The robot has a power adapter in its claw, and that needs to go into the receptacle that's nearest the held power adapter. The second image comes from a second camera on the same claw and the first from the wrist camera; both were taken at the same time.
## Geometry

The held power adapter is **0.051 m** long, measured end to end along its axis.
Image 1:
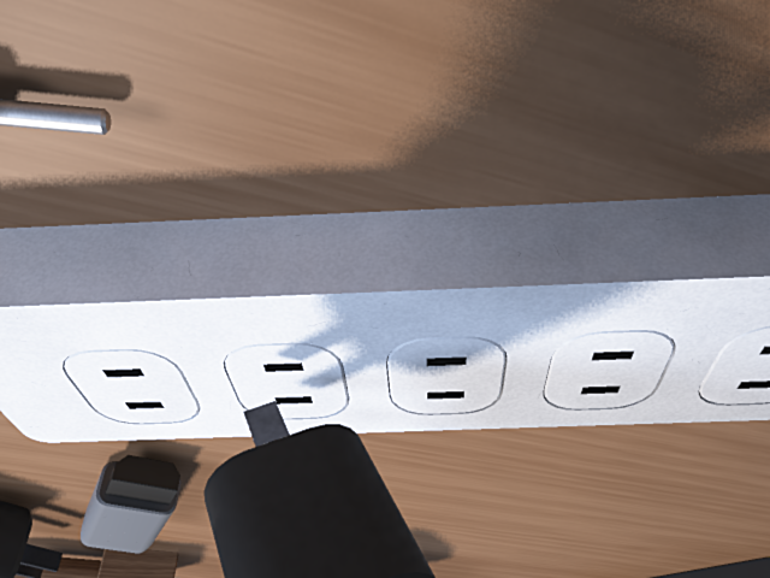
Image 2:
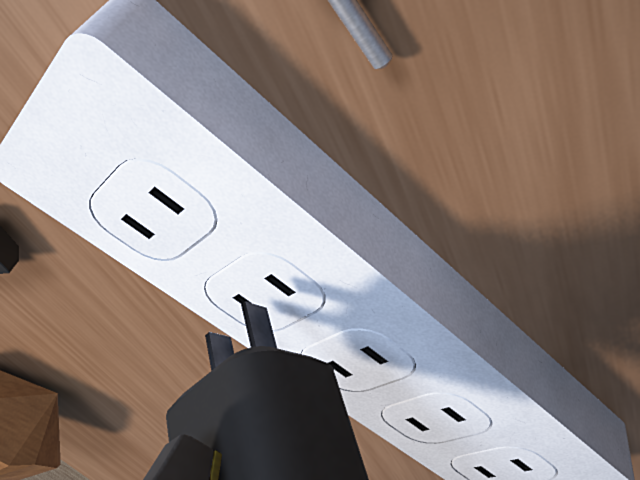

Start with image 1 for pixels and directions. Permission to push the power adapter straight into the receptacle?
Not yet. Swing the power adapter's tail end 20 degrees left and 20 degrees away from the camera, pivoting on its leading end. Roll it 3 degrees counterclockwise, as seen from its tail end. Shift the power adapter 4 mm right and 2 mm towards the camera. Then slide it straight in.
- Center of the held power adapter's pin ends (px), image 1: (265, 430)
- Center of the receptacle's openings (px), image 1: (288, 384)
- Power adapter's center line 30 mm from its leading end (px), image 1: (313, 555)
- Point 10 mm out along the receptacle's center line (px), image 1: (284, 429)
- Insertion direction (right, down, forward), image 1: [0.00, -0.77, 0.63]
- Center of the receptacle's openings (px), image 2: (263, 295)
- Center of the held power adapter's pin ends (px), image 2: (235, 320)
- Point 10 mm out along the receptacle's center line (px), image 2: (251, 329)
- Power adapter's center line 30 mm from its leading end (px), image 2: (264, 451)
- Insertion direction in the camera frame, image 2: [0.20, -0.70, 0.68]
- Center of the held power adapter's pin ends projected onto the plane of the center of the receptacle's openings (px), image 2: (248, 287)
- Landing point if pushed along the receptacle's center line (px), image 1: (270, 387)
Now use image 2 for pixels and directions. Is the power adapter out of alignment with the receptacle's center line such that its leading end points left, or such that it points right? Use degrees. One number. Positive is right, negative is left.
-28
